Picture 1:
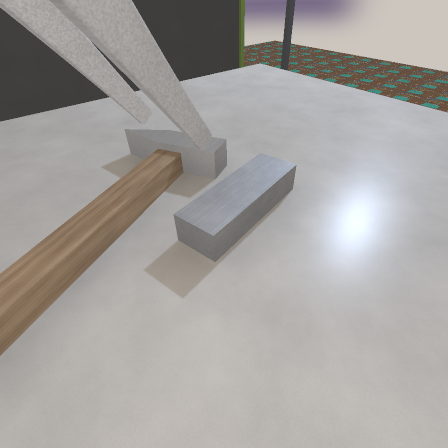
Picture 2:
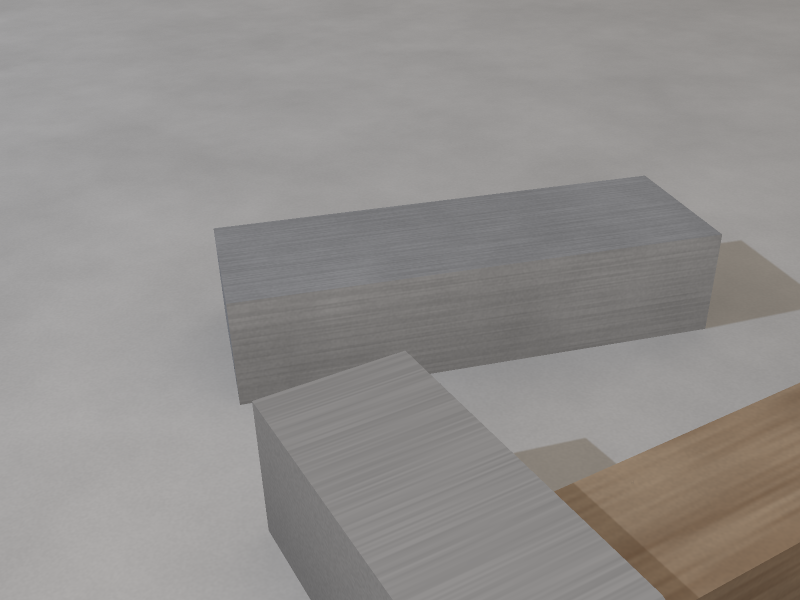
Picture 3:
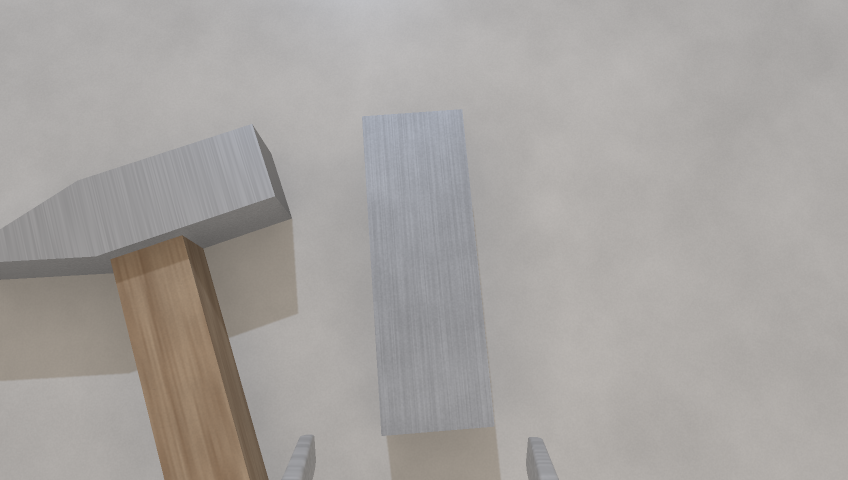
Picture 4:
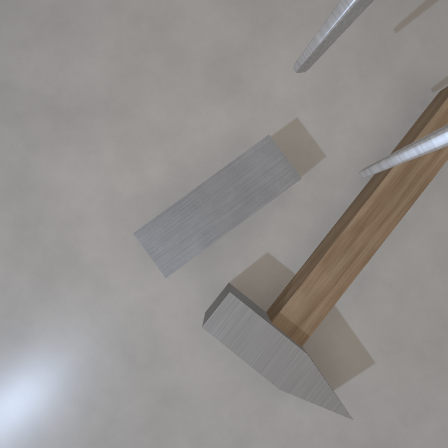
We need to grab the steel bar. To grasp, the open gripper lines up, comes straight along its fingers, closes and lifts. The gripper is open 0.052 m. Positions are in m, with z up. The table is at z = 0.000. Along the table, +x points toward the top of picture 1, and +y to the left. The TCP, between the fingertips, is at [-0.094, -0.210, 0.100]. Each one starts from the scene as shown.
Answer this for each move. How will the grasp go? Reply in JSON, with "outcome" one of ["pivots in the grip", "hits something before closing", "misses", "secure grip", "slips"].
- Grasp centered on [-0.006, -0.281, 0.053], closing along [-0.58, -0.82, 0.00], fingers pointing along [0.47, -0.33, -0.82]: {"outcome": "misses"}
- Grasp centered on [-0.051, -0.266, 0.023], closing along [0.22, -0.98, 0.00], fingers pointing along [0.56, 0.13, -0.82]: {"outcome": "hits something before closing"}
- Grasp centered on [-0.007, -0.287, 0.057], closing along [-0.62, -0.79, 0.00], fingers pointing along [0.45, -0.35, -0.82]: {"outcome": "misses"}
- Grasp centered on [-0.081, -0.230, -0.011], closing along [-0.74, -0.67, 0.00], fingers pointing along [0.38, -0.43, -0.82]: {"outcome": "hits something before closing"}
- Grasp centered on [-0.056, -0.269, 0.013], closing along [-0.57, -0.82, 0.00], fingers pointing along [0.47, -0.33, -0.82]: {"outcome": "hits something before closing"}
